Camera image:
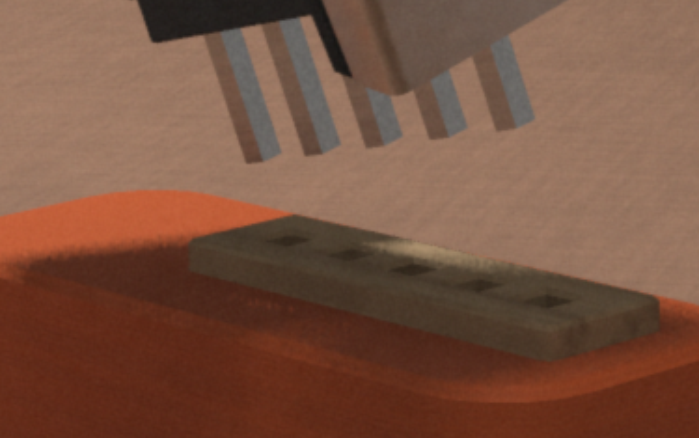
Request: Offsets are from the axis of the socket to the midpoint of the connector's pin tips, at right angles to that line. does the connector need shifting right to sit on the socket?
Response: yes

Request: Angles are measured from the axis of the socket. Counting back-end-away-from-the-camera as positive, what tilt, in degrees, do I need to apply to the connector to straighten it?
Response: -2 degrees

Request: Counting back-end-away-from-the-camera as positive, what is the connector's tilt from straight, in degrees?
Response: 2 degrees

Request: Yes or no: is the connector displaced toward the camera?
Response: No

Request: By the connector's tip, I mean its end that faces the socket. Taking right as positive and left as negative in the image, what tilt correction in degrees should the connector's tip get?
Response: -16°

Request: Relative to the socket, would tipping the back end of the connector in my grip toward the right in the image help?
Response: Yes

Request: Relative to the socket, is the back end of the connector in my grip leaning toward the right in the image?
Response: No
